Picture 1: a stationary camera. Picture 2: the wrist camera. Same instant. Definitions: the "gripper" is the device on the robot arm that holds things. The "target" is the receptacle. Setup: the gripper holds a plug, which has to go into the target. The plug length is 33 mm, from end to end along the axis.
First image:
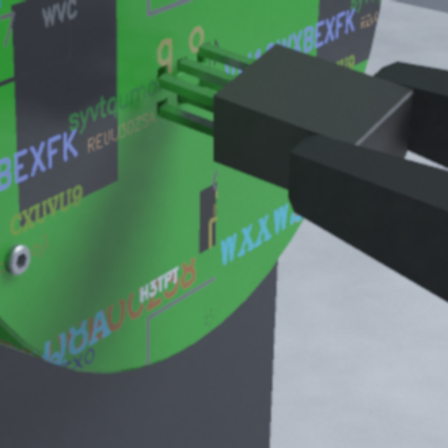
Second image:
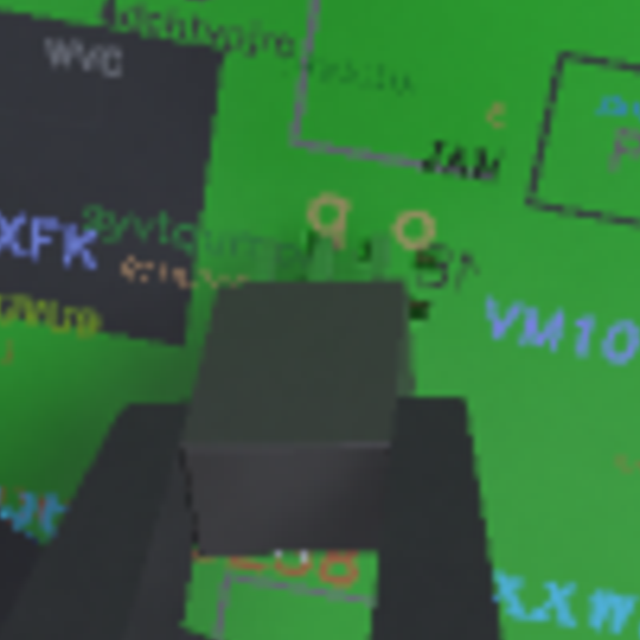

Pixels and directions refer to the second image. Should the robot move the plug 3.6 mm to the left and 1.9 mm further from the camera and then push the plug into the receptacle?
Not yet. That move goes the wrong way. Swing the plug's back end 7 deg nearer to the camera, pivoting on its tip. Roll it 13 deg clockwise, as seen from its back end. Shift the plug 3.6 mm to the right and 1.9 mm further from the camera. Then slide it straight in.
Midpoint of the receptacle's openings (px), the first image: [182, 82]
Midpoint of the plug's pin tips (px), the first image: [181, 79]
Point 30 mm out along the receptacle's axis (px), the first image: [357, 123]
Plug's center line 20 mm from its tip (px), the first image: [299, 121]
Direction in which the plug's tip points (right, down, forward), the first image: [-0.81, -0.37, 0.45]
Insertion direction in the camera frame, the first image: [-0.80, -0.27, 0.53]
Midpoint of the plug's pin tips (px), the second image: [328, 264]
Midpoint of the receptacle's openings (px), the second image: [366, 278]
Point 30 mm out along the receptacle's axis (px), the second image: [337, 447]
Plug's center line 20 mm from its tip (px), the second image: [308, 398]
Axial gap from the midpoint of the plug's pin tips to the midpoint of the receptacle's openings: 2.5 mm
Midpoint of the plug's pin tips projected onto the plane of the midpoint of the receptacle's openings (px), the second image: [330, 252]
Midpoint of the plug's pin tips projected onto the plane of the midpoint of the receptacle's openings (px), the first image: [168, 76]
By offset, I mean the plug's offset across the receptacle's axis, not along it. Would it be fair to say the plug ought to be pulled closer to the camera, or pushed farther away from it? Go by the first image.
pushed
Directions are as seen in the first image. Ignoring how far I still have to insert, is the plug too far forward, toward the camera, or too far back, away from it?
It's too far forward.
